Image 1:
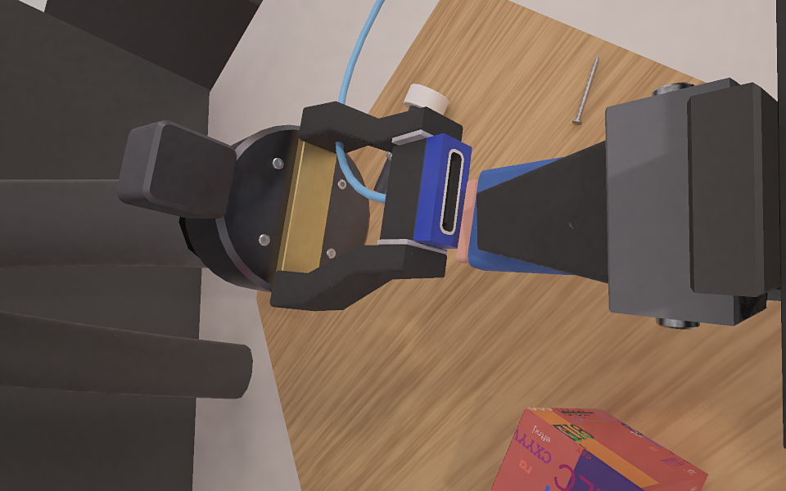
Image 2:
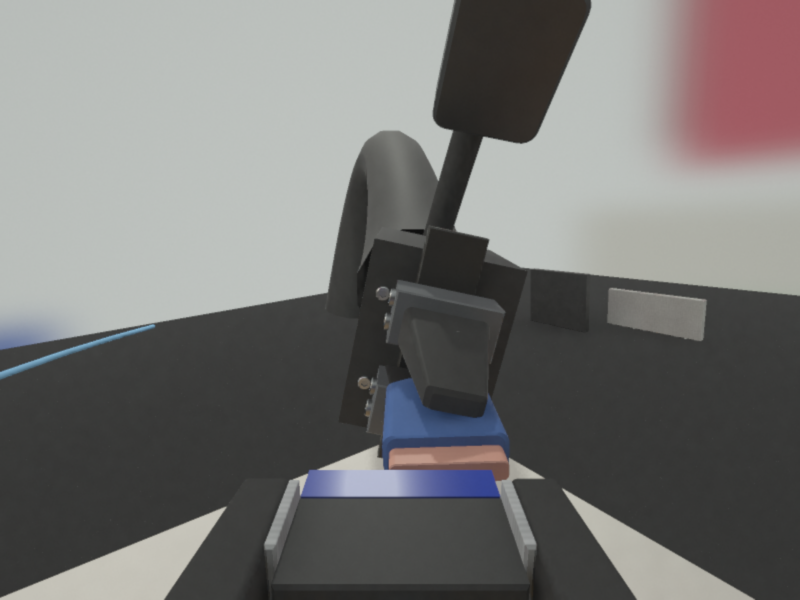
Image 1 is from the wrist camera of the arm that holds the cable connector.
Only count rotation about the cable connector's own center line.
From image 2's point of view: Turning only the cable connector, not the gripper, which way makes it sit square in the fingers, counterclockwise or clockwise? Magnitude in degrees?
14.1° clockwise
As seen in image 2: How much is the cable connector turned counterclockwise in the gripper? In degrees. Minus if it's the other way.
+14.1
